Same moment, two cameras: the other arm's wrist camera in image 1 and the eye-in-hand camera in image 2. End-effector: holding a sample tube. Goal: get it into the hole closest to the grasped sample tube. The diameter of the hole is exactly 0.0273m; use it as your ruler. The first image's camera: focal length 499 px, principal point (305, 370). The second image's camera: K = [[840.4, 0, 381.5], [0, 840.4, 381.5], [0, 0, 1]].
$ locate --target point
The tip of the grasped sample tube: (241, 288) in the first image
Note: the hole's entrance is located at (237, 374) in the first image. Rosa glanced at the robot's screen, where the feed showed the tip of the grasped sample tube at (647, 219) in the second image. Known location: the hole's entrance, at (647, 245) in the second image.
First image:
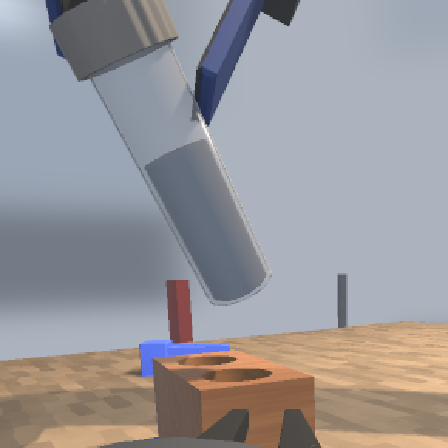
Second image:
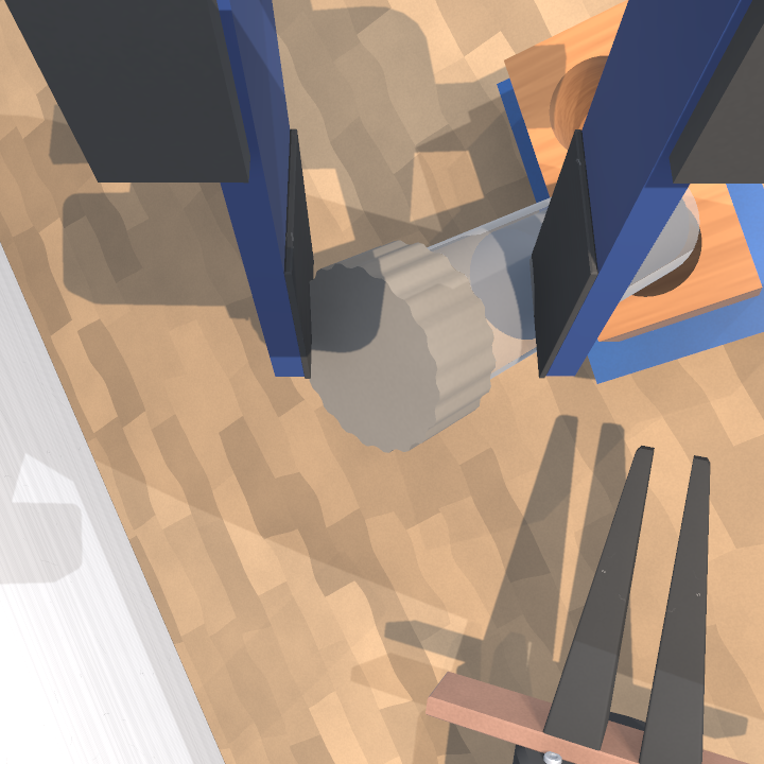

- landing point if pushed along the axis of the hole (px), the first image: (244, 372)
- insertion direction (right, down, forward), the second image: [0.39, -0.05, 0.92]
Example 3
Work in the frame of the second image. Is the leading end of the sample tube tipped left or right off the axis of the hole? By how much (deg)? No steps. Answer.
right, 22.6°
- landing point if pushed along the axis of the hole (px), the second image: (659, 235)
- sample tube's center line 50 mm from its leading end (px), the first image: (176, 156)
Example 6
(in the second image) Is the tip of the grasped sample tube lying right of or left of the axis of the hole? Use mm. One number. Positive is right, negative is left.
3.1
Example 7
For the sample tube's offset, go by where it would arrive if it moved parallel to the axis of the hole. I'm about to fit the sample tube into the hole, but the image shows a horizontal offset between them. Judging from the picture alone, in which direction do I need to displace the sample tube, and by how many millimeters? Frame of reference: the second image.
Left, 3.1 mm.
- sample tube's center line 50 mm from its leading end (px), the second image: (518, 283)
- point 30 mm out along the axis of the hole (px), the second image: (634, 232)
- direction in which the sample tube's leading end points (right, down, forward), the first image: [0.35, 0.77, 0.54]
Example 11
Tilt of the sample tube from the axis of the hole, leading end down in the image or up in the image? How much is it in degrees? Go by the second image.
up, 19.5°
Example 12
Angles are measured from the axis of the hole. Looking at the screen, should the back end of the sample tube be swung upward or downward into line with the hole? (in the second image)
upward
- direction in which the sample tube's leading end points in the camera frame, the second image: [0.69, -0.37, 0.62]
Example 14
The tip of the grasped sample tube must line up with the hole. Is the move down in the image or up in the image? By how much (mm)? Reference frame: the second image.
down, 2.4 mm
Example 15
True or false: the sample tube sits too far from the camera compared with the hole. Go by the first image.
True
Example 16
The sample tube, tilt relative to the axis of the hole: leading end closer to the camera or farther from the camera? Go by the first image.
farther
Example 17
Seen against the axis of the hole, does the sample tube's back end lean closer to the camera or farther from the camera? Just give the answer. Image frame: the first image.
closer
